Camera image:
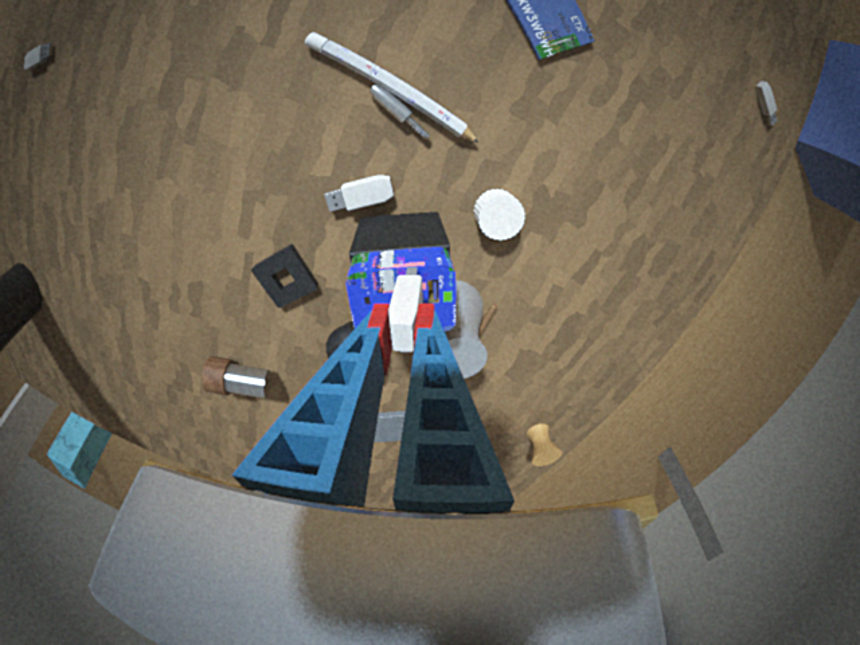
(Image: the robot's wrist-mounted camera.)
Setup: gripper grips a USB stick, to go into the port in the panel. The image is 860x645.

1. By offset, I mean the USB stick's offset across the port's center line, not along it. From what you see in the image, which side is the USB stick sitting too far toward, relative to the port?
The left

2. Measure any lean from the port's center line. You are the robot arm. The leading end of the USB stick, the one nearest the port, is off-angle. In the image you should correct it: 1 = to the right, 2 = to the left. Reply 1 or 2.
2

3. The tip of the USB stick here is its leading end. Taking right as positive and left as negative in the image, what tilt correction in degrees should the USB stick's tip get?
-7.5°

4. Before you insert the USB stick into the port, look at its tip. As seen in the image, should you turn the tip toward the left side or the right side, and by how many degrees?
The left side, 7.5 degrees

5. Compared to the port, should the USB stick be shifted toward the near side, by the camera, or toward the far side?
Toward the far side, 9.5 mm.

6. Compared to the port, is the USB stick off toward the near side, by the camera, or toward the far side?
Toward the near side, 9.5 mm.

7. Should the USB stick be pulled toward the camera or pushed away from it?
pushed
